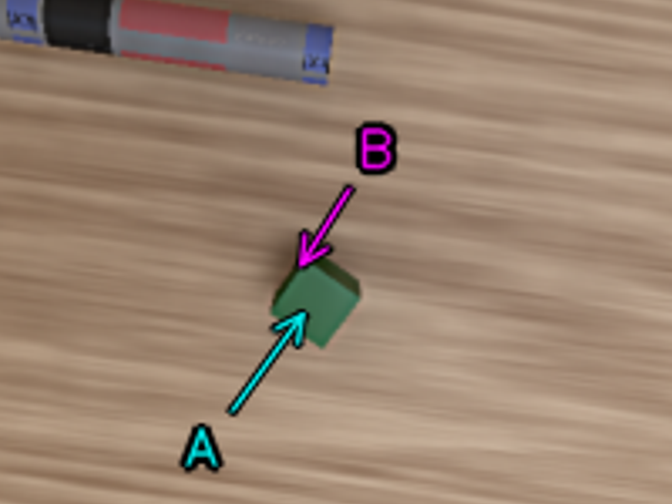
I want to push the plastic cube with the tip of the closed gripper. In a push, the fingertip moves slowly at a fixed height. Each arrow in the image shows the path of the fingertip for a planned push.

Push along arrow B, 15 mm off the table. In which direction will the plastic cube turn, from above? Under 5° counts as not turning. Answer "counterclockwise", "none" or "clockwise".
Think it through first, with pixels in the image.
The push goes from [349, 188] to [301, 264].
In the image, it goes mostly down.
The center of mass is at [315, 296]. Projected to the push's height, it's at [315, 301].
The push's line passes left of the center of mass.
Pushing down, left of the center of mass, turns it counterclockwise.
Answer: counterclockwise
